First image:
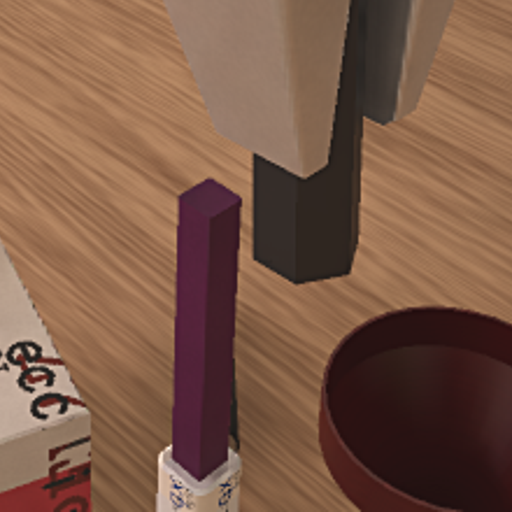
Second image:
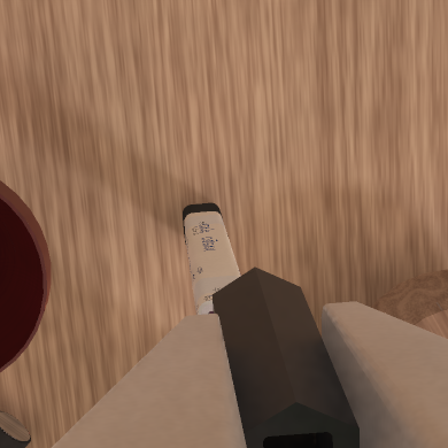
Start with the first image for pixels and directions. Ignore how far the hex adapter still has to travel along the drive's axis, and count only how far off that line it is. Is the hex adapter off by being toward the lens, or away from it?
Toward the lens, 13.5 mm.
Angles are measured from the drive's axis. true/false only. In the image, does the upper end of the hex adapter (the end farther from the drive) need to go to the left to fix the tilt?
false
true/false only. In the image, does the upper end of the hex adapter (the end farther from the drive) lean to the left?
true
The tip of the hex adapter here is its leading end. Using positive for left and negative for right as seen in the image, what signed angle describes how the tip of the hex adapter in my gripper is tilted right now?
-3°
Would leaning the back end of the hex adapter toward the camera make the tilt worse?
No
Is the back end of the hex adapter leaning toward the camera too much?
No
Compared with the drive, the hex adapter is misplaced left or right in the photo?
Right
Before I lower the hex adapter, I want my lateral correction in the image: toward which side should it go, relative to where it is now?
The left.
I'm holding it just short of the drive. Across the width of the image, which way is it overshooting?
To the right.
